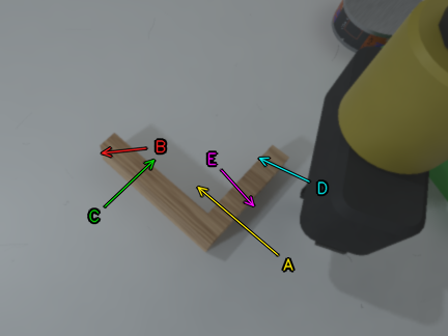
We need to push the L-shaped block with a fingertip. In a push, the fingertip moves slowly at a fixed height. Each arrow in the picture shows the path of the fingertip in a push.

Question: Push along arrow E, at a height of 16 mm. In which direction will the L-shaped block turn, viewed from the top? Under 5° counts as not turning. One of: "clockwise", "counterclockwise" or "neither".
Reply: clockwise
